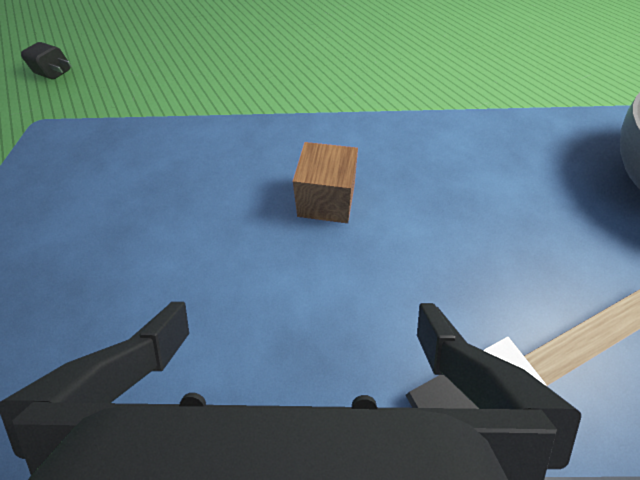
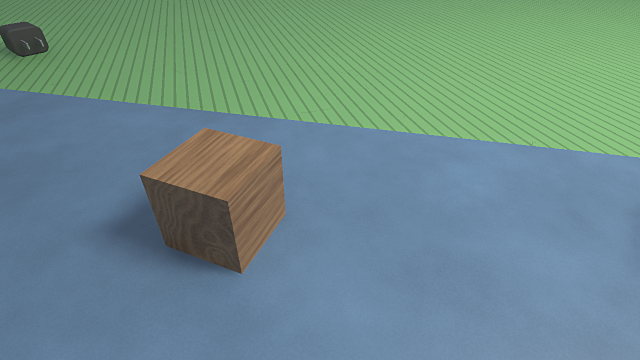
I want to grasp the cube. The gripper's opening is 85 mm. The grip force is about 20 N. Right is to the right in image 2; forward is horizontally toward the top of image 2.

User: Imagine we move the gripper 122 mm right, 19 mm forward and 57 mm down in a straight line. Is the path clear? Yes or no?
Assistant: Yes
